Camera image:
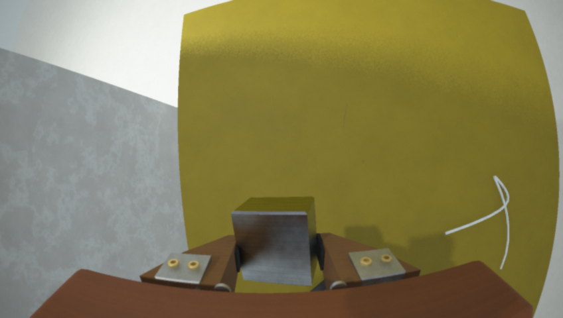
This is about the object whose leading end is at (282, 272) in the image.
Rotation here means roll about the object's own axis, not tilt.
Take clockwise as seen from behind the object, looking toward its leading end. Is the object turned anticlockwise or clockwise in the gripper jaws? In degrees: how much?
16° clockwise
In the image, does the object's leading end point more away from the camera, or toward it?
Away
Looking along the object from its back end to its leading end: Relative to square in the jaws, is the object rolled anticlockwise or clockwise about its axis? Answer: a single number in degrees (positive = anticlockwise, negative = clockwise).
-16
